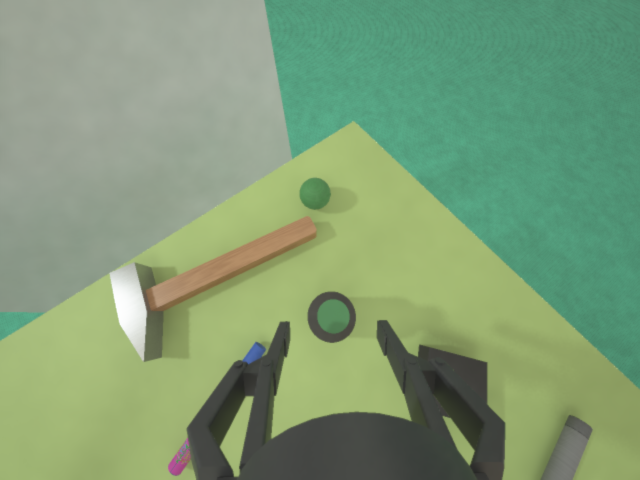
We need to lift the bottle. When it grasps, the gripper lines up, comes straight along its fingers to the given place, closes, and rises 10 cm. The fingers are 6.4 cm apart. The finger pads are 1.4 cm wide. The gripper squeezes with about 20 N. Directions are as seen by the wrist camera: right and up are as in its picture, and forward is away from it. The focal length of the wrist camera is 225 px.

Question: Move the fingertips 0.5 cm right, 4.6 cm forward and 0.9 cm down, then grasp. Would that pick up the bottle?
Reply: Yes
